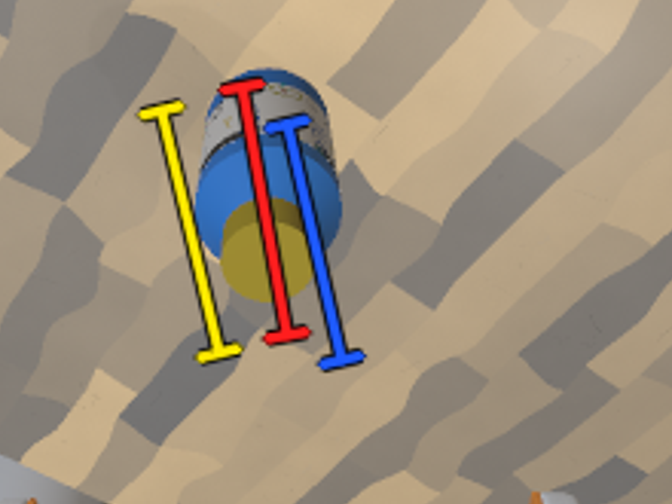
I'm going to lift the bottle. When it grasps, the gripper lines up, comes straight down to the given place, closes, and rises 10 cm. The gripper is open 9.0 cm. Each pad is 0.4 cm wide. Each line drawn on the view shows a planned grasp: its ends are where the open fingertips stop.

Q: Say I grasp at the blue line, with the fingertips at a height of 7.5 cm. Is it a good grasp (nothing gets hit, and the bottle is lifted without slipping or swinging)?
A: No
